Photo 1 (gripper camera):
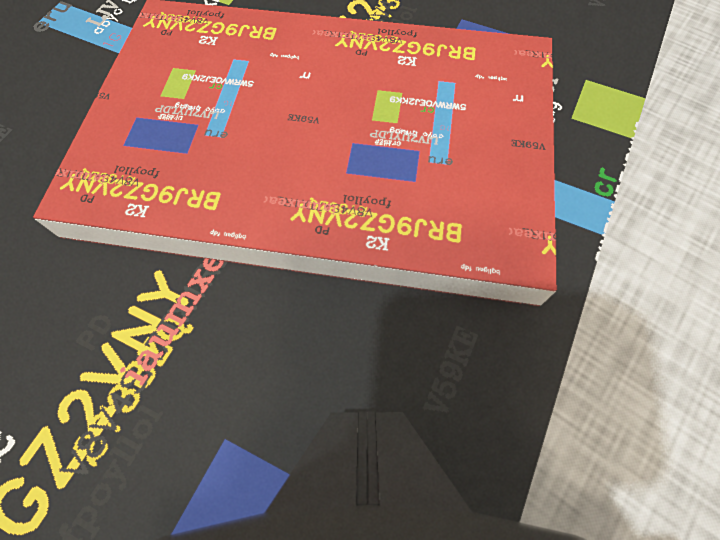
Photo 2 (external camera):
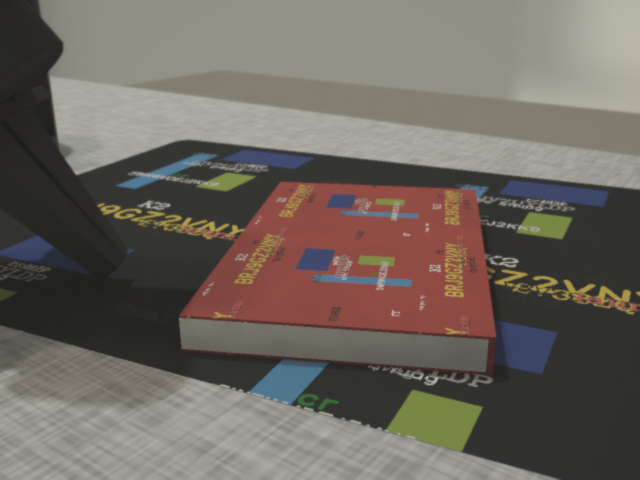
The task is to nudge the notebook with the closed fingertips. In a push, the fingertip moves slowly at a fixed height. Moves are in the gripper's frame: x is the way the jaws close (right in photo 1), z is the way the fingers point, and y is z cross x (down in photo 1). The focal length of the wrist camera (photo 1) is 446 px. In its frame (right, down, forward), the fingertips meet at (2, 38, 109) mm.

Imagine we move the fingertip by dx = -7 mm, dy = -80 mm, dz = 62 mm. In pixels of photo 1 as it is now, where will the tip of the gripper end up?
(343, 108)

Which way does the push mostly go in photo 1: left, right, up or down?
up

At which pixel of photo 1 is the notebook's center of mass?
(318, 132)

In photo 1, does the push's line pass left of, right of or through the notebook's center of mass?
Right of it

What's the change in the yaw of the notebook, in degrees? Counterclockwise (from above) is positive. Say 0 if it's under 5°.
16
